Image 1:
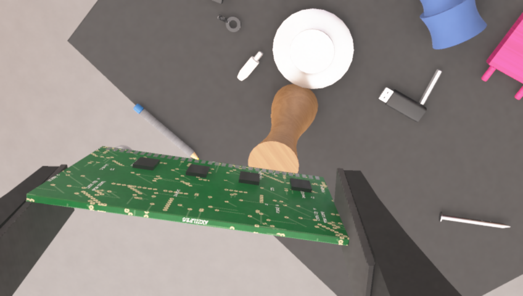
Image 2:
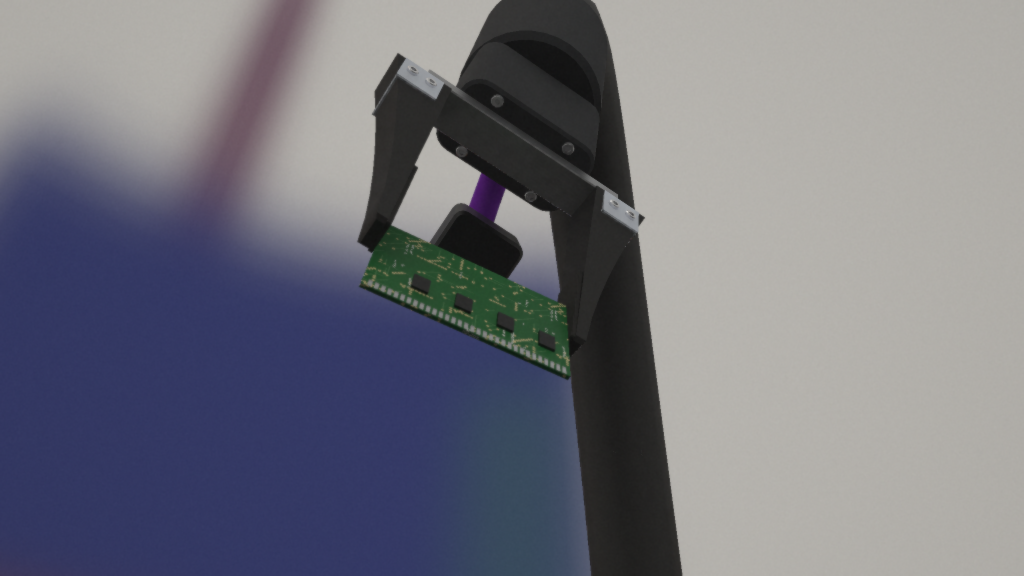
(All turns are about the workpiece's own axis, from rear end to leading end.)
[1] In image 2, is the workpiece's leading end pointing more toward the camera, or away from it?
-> toward
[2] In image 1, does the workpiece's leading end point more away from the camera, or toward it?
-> away
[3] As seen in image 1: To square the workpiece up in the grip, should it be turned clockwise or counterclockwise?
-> counterclockwise
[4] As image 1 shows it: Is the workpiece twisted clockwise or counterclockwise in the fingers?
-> clockwise
